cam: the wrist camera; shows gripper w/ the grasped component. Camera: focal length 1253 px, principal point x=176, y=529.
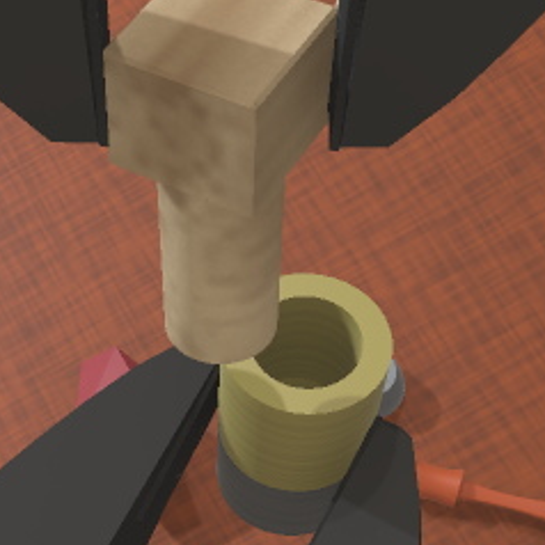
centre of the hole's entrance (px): x=306, y=341
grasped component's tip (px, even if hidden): x=221, y=324
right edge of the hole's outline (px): x=363, y=345
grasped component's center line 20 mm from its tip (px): x=221, y=216
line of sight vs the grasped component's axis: 42°
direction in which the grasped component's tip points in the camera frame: [0.03, 0.54, 0.84]
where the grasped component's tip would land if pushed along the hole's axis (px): x=219, y=373
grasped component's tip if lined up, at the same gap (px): x=313, y=291
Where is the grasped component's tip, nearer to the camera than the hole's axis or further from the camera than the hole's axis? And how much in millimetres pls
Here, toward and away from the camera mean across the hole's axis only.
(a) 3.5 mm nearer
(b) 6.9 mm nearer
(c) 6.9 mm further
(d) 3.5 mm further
b
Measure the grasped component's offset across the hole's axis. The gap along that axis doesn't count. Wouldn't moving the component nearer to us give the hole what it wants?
No
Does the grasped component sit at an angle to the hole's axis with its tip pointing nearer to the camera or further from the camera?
nearer
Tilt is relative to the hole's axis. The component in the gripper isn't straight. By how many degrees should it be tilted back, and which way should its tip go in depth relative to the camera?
6°, tip away from the camera
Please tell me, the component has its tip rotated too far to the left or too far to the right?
Too far to the right.
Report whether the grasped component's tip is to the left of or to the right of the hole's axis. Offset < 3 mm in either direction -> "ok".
left
